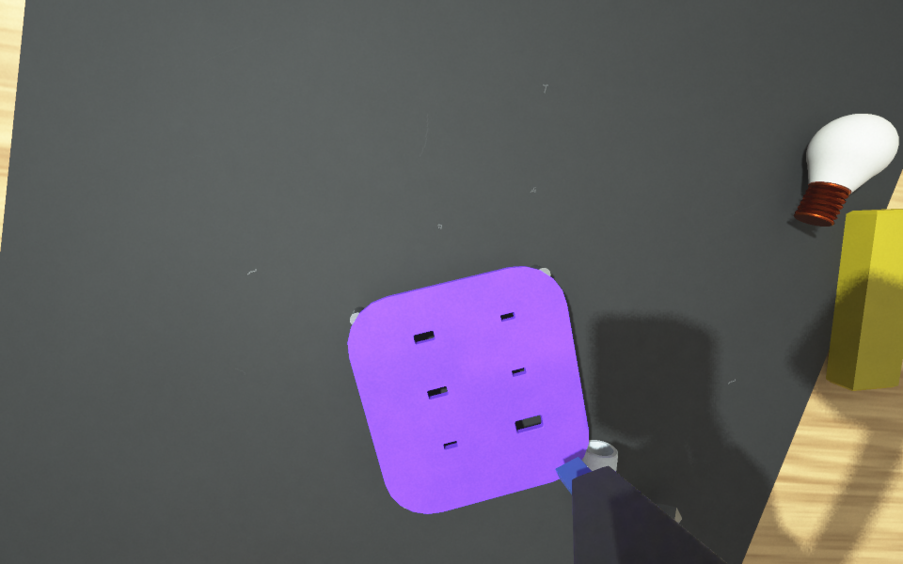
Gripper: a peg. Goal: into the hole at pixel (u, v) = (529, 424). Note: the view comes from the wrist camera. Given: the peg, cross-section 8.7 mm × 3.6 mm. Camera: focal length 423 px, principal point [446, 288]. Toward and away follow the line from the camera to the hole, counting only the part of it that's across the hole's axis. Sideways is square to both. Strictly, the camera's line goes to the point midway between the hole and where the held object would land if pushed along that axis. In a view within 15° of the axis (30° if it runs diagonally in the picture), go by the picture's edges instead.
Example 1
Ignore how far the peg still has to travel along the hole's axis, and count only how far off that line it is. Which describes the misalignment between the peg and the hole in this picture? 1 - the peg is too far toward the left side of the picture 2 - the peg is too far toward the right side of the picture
2

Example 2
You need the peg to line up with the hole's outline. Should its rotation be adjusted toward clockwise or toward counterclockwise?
It should be adjusted toward clockwise.

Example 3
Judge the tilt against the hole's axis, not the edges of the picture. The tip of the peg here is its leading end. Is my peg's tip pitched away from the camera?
Yes.

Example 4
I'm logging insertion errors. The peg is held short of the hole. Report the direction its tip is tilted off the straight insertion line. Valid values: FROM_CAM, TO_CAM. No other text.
FROM_CAM

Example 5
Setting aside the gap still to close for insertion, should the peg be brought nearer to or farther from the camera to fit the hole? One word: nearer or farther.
nearer

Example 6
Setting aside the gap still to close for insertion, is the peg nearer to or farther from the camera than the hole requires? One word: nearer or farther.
farther
